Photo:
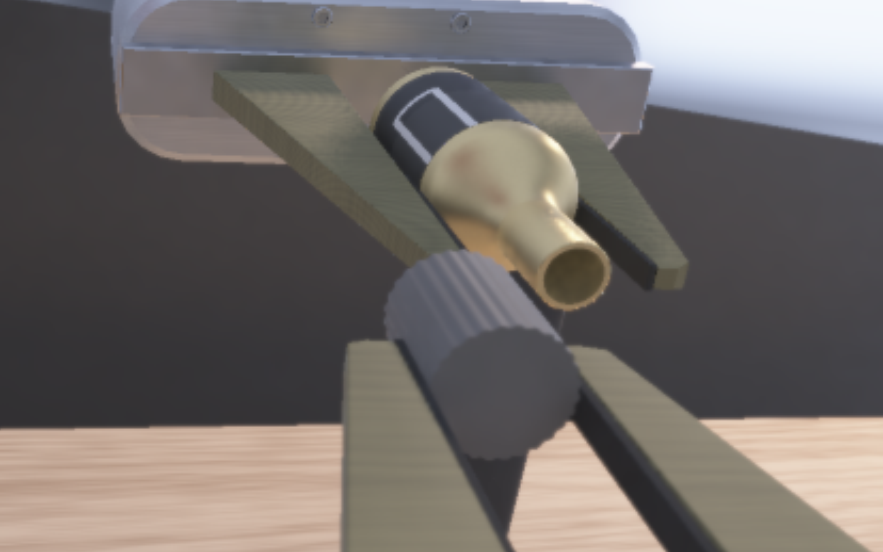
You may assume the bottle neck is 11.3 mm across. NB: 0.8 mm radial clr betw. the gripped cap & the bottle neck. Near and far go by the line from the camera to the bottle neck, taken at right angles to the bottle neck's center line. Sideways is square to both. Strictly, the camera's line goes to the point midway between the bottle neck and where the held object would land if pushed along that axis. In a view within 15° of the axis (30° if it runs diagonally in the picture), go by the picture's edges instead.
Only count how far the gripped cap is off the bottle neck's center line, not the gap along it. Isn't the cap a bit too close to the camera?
Yes

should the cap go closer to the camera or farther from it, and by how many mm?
farther from the camera, 23.6 mm

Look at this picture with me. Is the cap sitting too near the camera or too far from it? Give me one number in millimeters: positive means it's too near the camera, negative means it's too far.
+23.6 mm

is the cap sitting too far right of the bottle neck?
no

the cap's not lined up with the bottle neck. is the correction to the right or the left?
to the right

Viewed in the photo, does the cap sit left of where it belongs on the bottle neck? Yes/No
Yes
